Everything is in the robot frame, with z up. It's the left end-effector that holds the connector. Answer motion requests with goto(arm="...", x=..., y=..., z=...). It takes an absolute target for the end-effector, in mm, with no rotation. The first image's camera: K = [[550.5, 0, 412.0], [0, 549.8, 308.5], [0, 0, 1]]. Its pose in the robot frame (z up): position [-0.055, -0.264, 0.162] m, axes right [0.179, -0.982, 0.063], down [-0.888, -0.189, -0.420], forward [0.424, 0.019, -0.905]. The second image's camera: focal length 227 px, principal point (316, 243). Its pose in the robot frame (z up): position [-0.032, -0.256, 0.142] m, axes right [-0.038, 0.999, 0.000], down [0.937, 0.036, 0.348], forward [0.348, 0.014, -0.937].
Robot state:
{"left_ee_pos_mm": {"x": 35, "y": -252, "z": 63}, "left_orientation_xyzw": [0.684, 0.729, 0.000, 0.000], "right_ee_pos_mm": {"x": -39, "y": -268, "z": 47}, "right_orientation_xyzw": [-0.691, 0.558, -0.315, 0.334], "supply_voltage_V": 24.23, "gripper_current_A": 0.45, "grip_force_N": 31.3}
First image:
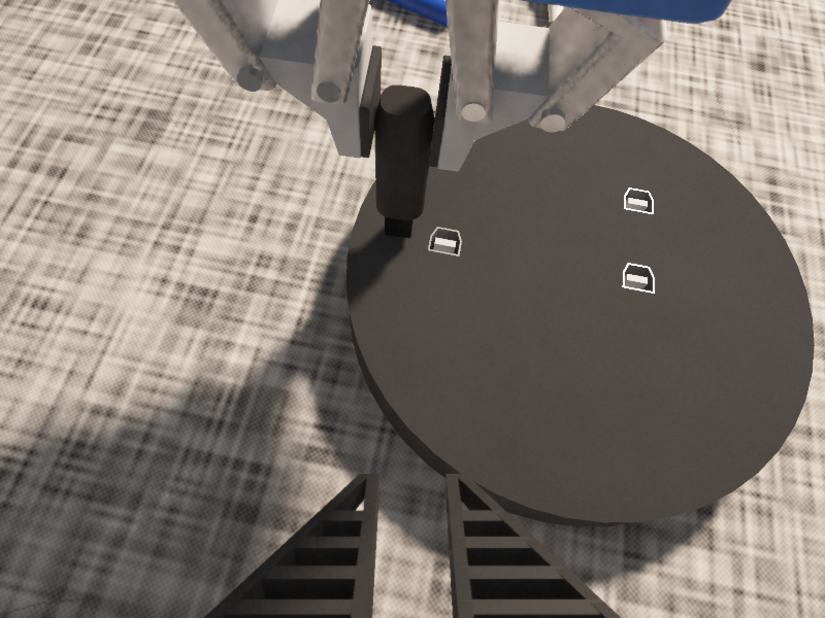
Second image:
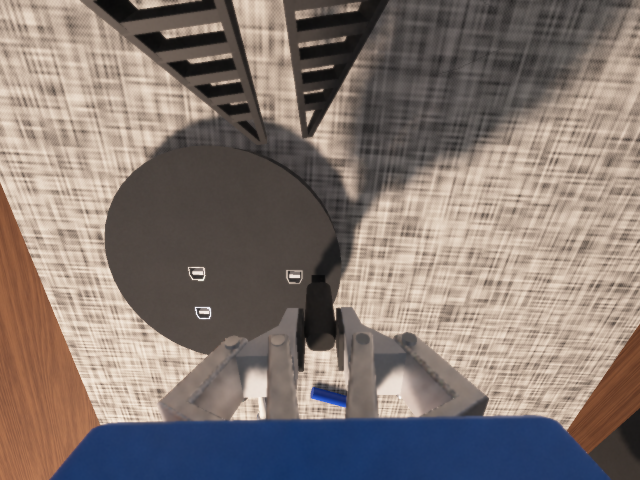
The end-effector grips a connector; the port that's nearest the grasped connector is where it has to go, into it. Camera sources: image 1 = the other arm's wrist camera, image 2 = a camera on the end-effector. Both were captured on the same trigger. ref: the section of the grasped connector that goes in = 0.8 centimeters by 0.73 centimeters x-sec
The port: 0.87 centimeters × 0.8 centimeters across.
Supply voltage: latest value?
24.23 V
